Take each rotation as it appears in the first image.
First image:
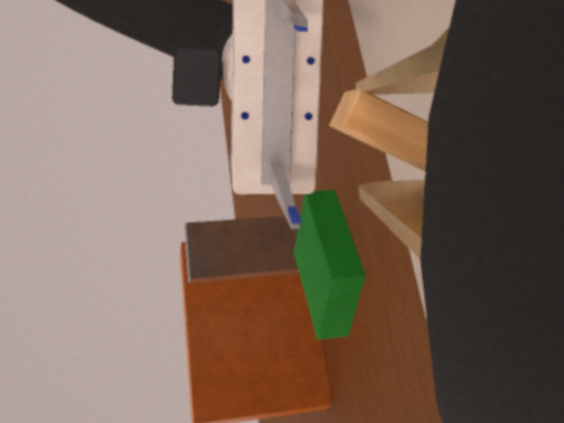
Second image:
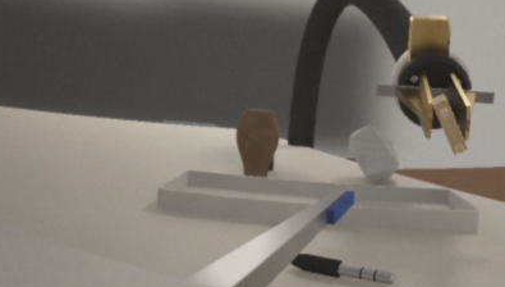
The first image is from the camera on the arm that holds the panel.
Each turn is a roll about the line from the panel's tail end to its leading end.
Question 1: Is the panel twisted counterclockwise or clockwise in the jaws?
Clockwise
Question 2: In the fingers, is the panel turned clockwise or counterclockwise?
Clockwise
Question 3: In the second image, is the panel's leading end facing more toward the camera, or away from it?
Toward
